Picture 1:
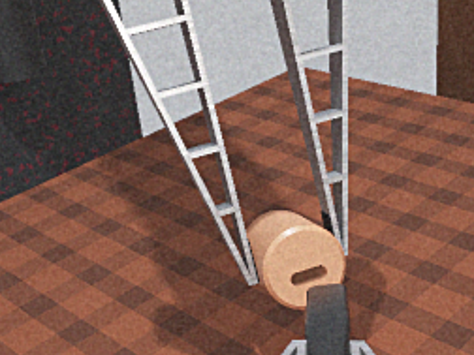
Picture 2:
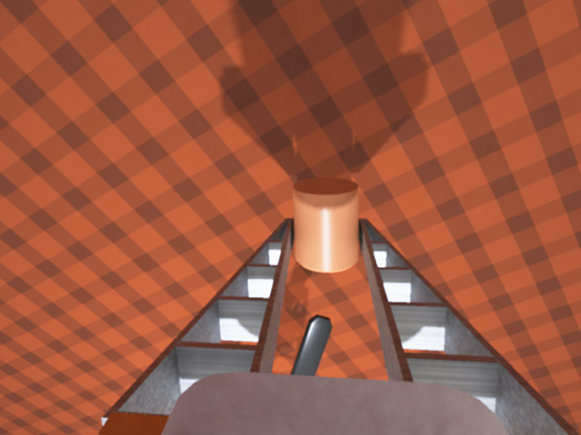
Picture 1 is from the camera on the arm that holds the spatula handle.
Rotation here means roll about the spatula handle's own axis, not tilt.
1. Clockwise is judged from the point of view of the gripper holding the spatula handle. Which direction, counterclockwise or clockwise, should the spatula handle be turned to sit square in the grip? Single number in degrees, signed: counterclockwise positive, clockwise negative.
-5
